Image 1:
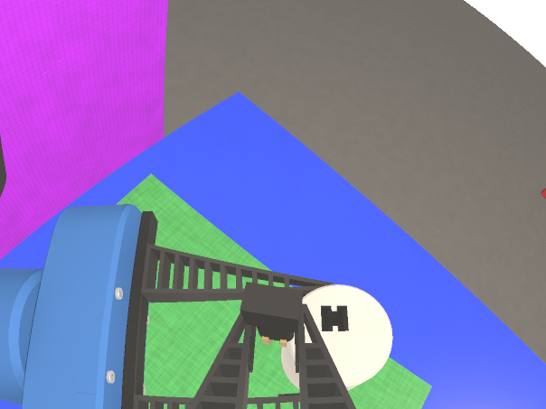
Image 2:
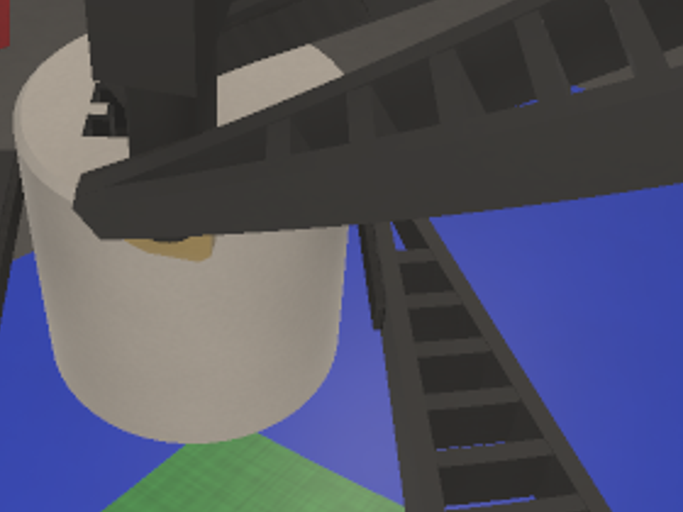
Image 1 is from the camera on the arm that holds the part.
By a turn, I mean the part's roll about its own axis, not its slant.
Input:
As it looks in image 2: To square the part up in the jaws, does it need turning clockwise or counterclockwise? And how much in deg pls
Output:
10° counterclockwise

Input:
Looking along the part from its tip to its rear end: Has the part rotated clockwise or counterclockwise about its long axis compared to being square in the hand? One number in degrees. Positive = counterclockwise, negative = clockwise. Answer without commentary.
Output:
10

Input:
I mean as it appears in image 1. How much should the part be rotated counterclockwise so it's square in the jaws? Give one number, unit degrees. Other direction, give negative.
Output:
10

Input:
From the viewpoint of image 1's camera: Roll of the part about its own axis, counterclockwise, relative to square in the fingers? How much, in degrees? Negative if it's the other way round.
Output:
-10
